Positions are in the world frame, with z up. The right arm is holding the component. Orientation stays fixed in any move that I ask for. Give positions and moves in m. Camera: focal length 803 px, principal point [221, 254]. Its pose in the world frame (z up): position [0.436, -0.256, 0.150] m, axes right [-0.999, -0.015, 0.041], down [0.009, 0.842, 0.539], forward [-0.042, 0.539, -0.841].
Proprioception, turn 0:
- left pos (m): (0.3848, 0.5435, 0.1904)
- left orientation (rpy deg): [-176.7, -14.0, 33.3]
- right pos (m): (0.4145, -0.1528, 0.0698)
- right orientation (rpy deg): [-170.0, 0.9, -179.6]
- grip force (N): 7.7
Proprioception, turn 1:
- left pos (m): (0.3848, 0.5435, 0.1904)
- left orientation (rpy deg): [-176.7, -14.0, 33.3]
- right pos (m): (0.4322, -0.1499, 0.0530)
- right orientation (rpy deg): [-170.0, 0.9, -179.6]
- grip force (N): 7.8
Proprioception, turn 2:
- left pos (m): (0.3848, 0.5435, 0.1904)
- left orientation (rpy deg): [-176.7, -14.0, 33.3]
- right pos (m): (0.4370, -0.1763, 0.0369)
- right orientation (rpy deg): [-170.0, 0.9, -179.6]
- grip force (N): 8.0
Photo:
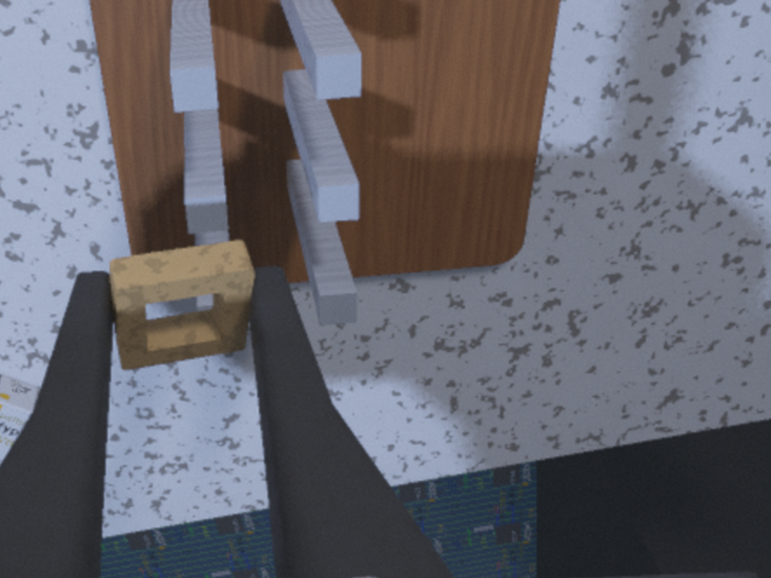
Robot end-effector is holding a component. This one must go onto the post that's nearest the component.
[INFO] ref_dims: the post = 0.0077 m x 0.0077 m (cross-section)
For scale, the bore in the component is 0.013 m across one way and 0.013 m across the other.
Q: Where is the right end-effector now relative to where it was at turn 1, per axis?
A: (0.0048, -0.0264, -0.0161)
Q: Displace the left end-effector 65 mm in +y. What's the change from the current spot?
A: (0.0000, 0.0650, 0.0000)
